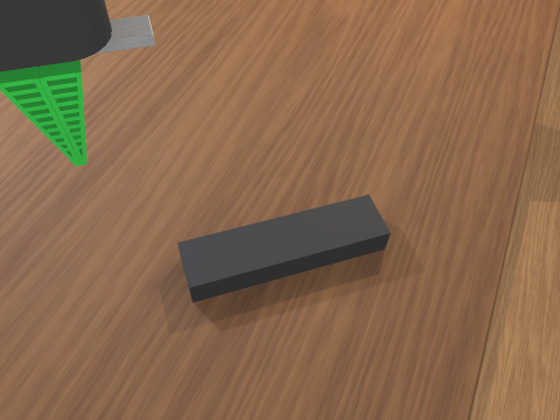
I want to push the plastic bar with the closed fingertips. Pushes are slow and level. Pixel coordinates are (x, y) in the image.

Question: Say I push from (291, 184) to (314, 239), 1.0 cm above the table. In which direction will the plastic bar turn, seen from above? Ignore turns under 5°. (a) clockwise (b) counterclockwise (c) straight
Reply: a
